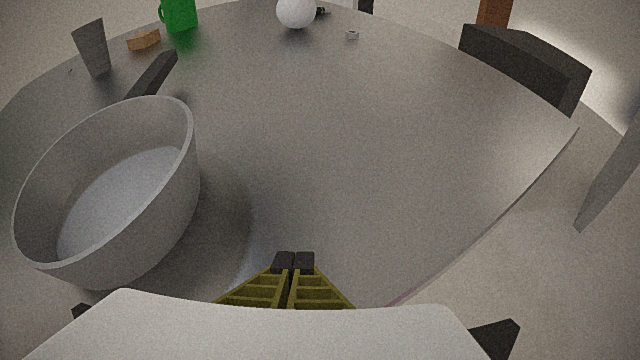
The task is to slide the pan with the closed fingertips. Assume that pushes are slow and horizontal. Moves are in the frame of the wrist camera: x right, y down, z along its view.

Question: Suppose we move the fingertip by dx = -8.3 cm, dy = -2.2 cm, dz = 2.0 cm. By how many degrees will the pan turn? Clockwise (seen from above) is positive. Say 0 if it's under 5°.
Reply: 0

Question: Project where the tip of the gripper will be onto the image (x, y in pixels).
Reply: (157, 210)

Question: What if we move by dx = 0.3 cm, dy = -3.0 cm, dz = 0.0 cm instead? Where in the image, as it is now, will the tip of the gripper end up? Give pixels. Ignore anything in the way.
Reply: (302, 201)

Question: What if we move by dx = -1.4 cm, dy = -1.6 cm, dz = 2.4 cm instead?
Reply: (273, 223)

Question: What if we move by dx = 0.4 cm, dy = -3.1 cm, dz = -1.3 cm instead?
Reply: (301, 200)
